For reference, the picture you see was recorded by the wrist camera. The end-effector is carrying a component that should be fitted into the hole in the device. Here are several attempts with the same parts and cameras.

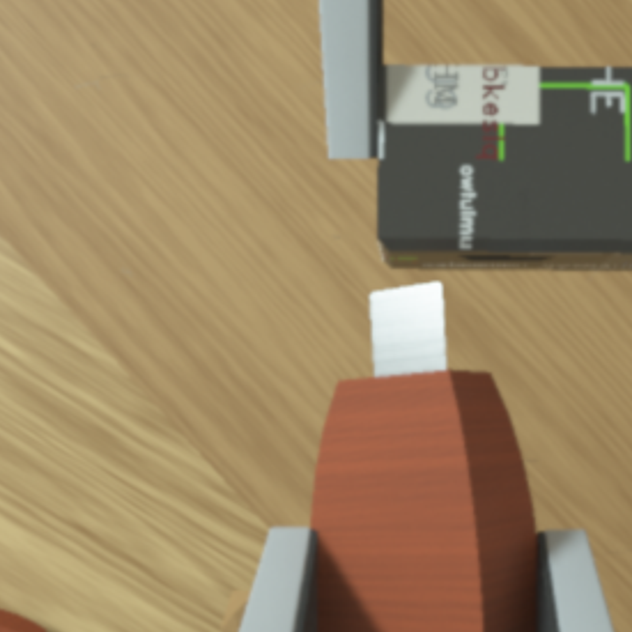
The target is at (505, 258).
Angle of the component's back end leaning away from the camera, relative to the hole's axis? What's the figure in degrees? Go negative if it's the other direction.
0
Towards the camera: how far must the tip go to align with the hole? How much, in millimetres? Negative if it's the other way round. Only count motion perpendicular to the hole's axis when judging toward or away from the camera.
1.5
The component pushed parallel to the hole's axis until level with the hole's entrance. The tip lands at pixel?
(410, 260)

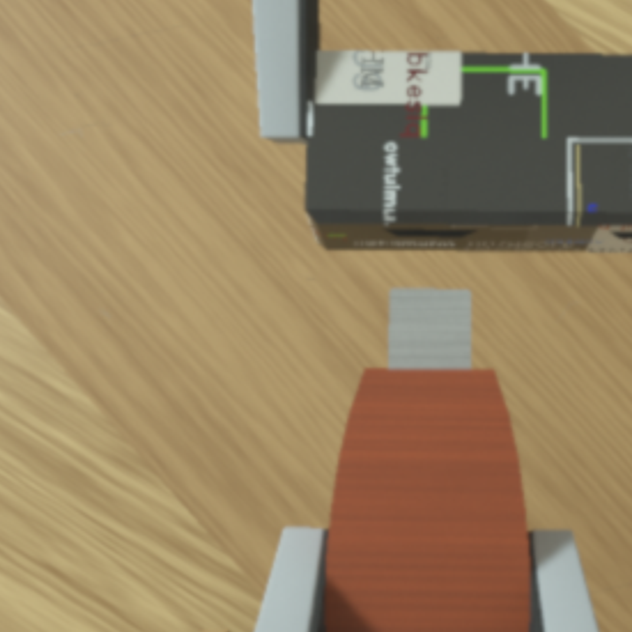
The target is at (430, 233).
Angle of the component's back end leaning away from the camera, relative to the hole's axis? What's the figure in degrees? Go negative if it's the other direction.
0
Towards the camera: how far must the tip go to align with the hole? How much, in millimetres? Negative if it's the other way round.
0.0
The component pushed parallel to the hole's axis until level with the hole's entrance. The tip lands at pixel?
(430, 233)

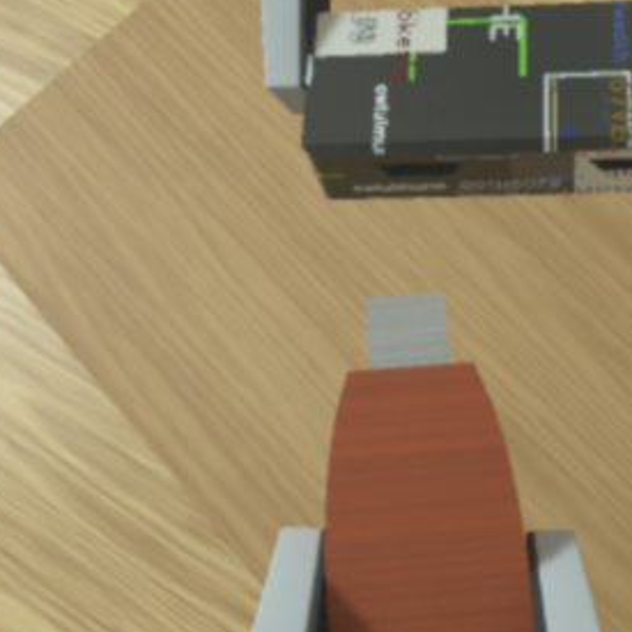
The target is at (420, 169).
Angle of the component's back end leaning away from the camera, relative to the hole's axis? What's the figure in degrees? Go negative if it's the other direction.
2
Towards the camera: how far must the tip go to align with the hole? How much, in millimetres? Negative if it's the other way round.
0.2
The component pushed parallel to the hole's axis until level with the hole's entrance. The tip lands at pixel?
(409, 169)

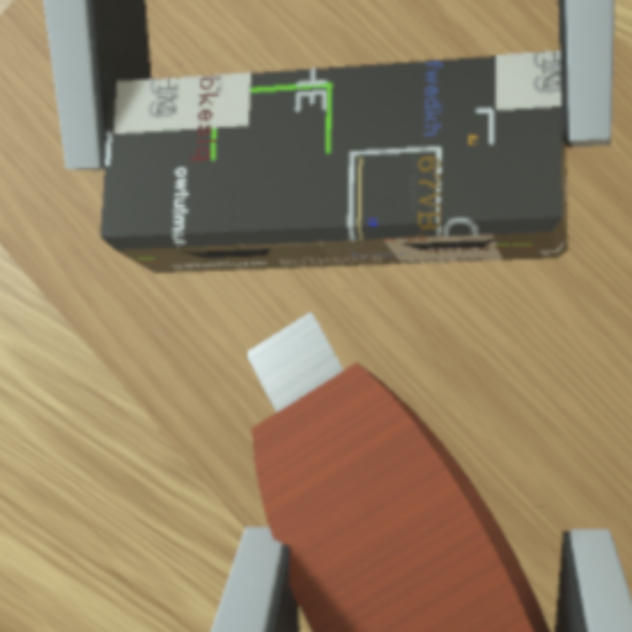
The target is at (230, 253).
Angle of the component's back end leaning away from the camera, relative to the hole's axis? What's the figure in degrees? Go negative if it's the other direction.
-17
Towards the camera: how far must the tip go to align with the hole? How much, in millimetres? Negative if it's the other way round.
3.5
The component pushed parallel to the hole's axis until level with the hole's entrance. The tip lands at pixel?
(284, 263)

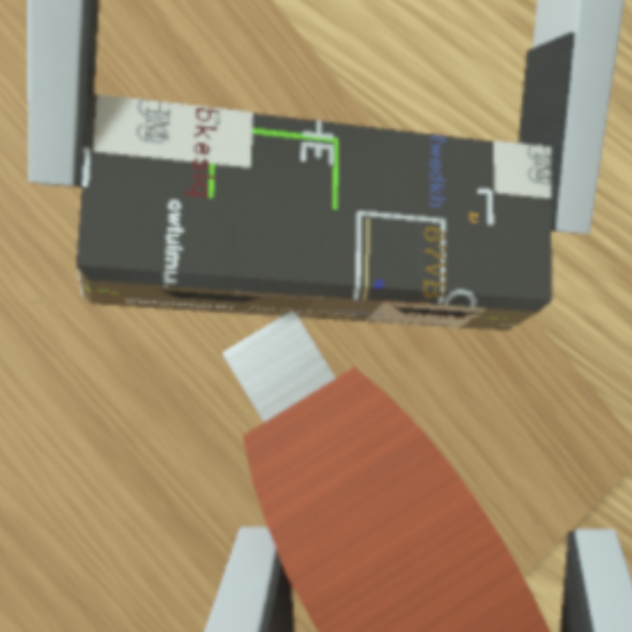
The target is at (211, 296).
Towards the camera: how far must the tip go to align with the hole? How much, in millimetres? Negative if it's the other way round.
2.8
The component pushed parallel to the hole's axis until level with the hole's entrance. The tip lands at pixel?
(260, 304)
